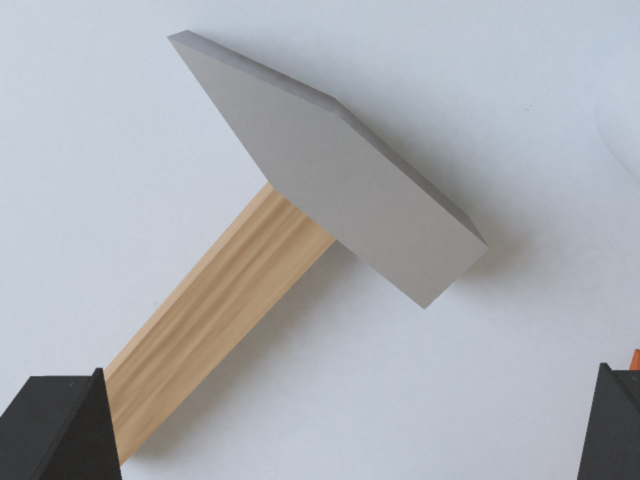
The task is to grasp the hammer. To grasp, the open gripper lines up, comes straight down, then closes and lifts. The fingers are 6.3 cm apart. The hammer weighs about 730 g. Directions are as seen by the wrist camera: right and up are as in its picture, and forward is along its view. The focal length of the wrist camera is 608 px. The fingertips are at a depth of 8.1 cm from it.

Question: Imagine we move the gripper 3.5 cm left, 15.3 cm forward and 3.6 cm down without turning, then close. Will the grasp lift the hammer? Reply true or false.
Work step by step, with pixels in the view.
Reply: Open fingertips: (157, 400) and (320, 398)
Their height above the table: 2.0 cm
Way in: a finger hits the hammer at (151, 381).
Answer: false

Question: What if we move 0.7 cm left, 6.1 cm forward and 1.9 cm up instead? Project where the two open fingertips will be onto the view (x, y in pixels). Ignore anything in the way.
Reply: (172, 269) and (442, 266)

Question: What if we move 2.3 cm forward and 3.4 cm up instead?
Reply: (160, 190) and (526, 187)

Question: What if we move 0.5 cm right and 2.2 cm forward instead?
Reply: (185, 392) and (556, 388)
